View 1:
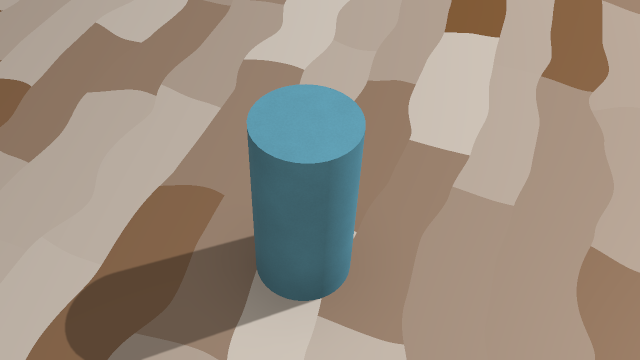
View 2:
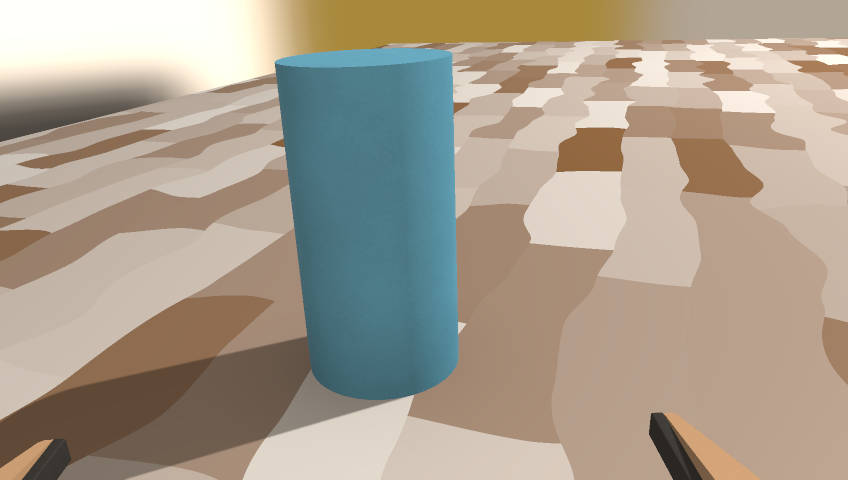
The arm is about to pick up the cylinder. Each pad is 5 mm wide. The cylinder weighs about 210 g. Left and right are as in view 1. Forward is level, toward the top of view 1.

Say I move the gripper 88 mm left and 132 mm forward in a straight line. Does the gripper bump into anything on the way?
Yes.
